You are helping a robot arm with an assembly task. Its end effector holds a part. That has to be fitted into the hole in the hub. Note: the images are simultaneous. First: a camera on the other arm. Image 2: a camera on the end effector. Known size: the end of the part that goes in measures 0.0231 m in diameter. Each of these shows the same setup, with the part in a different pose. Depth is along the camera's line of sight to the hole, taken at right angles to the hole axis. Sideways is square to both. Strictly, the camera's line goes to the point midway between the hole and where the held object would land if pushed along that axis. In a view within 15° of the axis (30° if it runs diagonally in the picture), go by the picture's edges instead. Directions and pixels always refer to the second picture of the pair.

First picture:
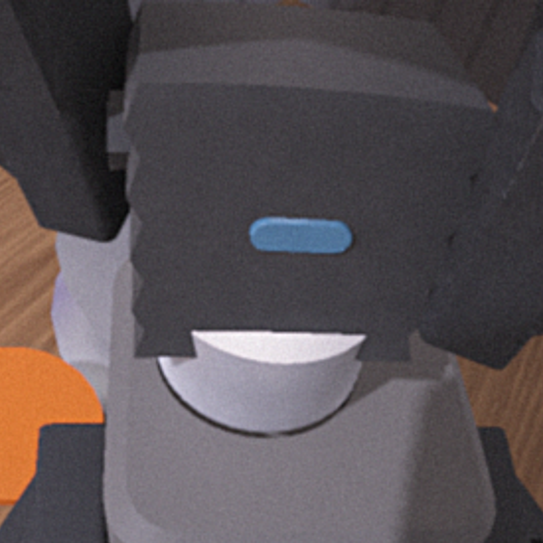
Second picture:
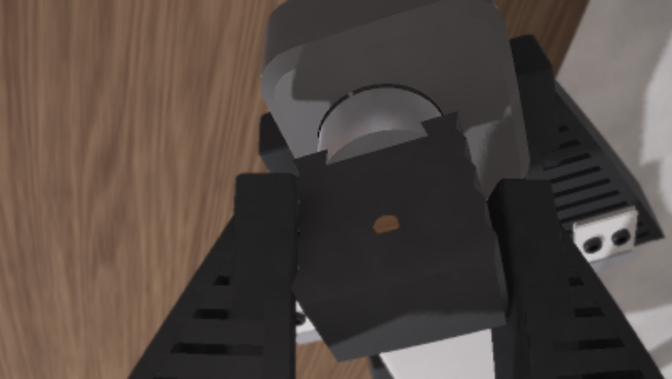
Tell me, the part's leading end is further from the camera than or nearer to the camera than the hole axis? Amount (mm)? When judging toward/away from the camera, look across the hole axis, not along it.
0 mm

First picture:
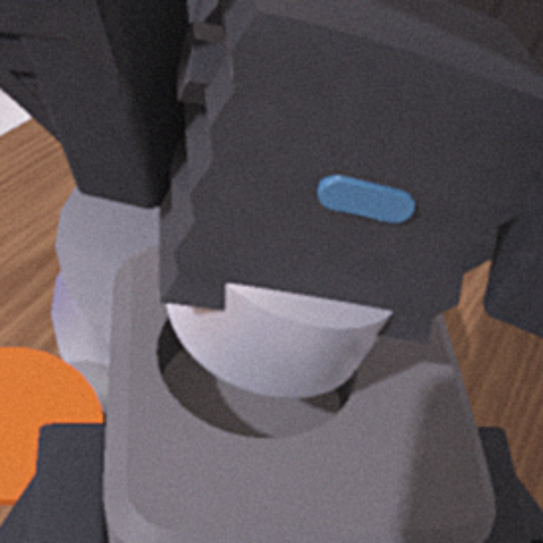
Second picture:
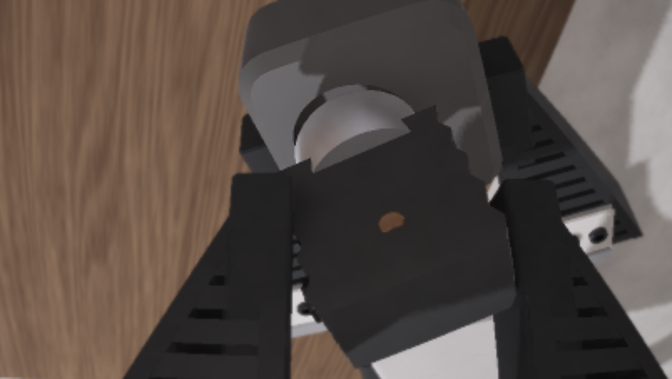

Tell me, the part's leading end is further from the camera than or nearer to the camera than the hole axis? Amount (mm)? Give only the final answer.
Nearer, 2 mm

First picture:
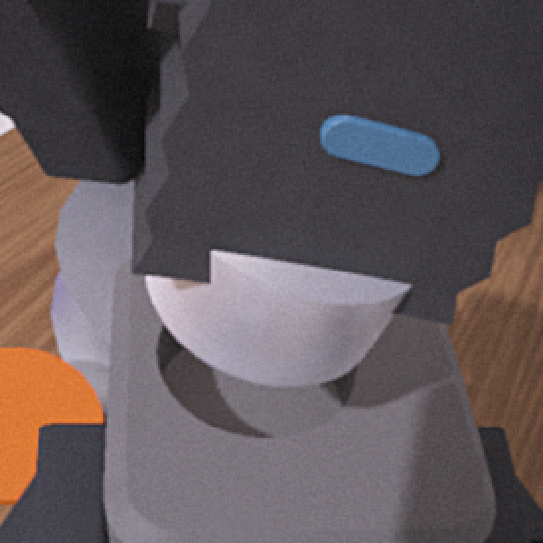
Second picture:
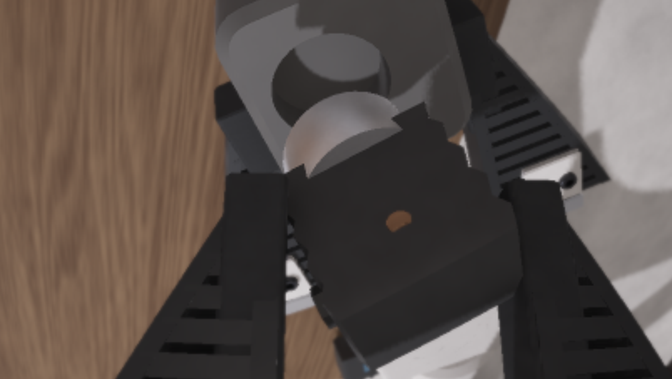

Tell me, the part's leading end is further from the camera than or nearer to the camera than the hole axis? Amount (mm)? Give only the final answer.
Further, 4 mm

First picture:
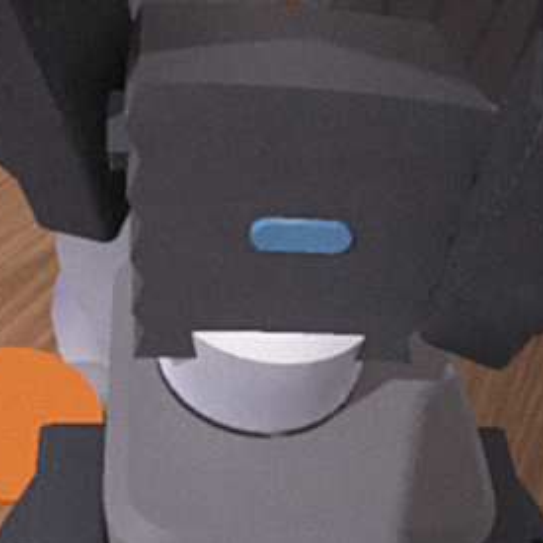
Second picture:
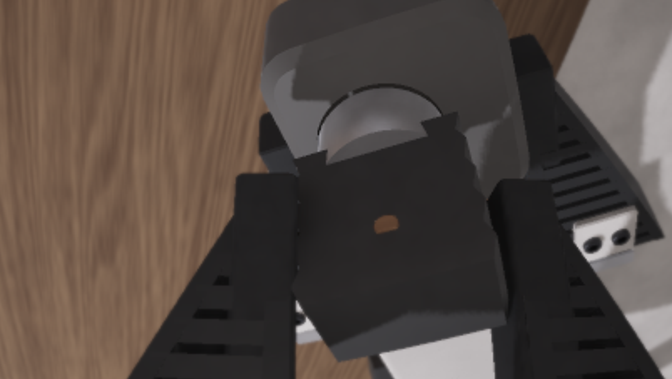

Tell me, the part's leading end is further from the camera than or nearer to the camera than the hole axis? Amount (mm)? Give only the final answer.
0 mm

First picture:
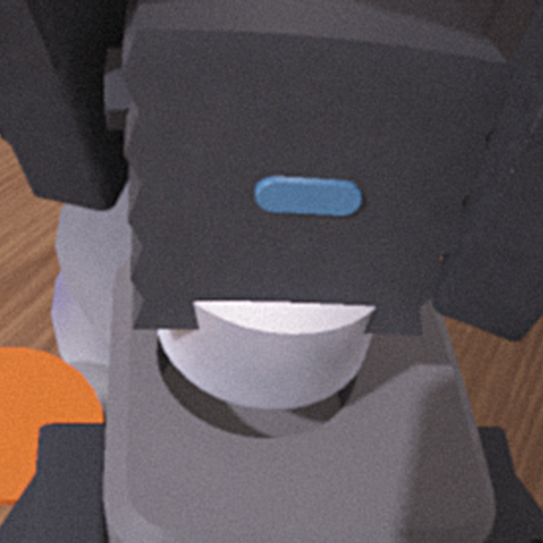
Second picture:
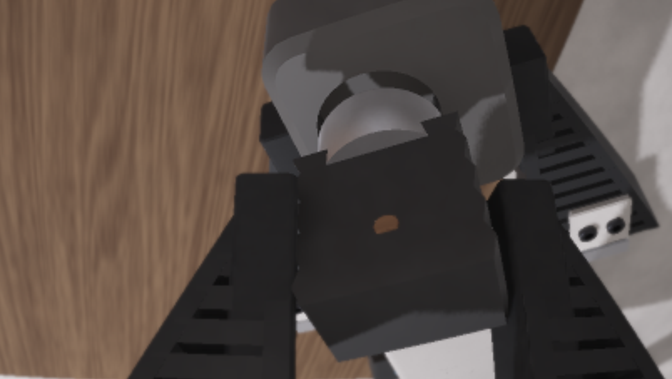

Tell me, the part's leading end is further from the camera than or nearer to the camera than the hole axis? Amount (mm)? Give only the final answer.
0 mm

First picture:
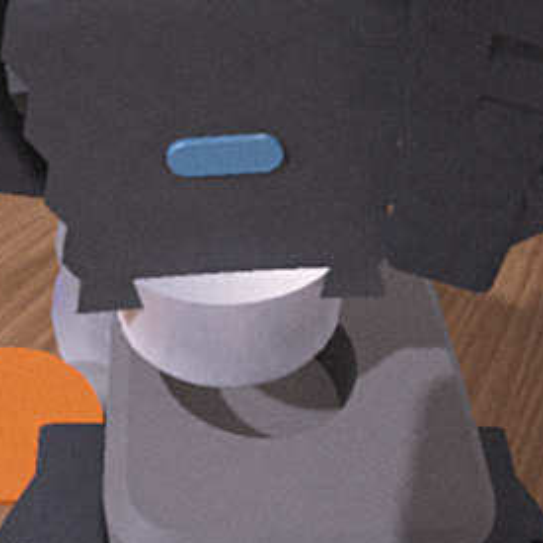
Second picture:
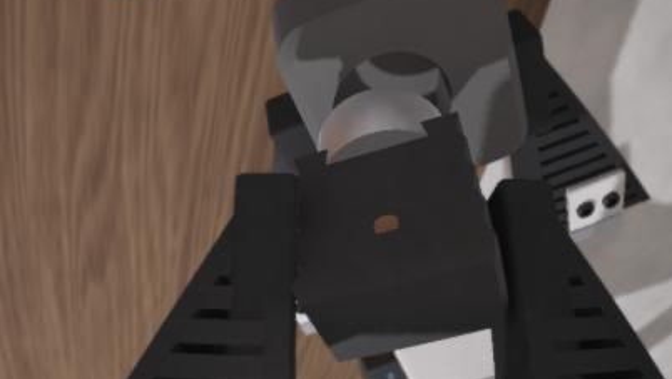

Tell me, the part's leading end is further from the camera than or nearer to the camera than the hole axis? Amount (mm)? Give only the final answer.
0 mm
